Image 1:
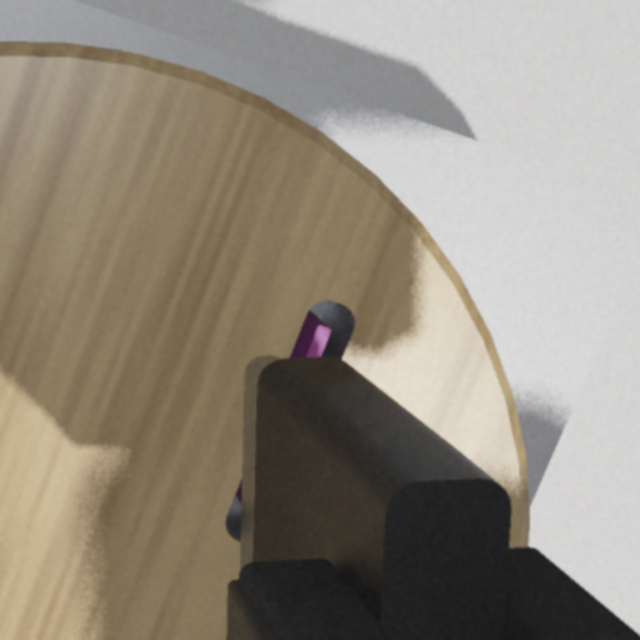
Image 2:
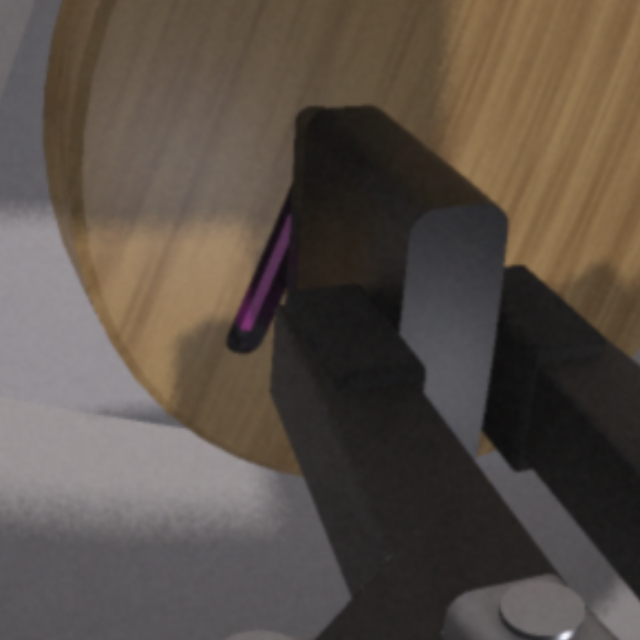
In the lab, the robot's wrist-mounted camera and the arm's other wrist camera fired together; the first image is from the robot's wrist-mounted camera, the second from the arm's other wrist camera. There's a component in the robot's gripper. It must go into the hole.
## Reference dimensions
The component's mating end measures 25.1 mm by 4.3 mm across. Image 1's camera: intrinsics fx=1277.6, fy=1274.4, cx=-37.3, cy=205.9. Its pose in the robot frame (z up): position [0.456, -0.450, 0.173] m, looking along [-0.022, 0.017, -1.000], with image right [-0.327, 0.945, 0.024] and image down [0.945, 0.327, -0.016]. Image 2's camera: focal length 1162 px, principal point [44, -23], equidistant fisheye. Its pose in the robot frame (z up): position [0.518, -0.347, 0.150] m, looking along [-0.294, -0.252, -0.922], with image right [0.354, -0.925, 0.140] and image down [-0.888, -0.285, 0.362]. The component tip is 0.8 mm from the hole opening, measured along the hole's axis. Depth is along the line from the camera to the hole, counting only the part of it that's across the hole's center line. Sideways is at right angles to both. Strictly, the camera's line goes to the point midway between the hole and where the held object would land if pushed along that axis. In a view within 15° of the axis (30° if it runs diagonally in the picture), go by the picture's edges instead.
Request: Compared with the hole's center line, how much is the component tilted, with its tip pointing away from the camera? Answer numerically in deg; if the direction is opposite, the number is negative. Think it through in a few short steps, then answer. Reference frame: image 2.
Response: If it were straight, the component would be seen about 34° from end-on
It's seen about 28° from end-on
Its tail end leans 34 - 28 = 6° nearer to the camera, so its tip points further from the camera
Answer: +6
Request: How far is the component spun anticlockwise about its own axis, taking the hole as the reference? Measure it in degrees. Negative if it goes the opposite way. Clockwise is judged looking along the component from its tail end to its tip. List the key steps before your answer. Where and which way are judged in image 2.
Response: Across its tip, its midline runs from [289, 215] to [327, 212]
Matched to the hole, that would run from [291, 209] to [325, 218]
So it's rolled about 20° anticlockwise
Answer: +20
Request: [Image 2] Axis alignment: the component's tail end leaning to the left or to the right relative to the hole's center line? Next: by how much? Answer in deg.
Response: Left, 3 deg
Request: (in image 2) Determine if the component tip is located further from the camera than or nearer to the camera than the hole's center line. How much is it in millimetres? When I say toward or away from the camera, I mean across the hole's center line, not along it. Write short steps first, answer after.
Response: Image 2: tip at [308, 213], hole at [281, 256]
Image 1: tip at [263, 479], hole at [289, 424]
Let g be the gap along the axis, d the offset away from image 2's camera, and s the offset to the right in image 2
s ≈ 5.4 mm
In image 2 it looks -1.5 mm out along the axis: 0.57 g + 0.82 d - 0.03 s = -1.5
In image 1 it looks 2.9 mm out along the axis: 0.37 g - 0.92 d + 0.11 s = 2.9
Solving: g = 0.8 mm, d = -2.2 mm
Answer: Nearer, 2.2 mm
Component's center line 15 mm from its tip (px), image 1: [318, 546]
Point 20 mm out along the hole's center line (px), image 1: [344, 500]
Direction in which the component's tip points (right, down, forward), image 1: [-0.08, -0.18, 0.98]
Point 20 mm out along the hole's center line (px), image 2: [357, 341]
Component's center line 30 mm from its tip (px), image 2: [407, 337]
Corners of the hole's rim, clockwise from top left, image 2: [305, 147], [342, 157], [256, 356], [220, 349]
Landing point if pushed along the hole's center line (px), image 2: [305, 211]
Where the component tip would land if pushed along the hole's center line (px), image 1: [261, 476]
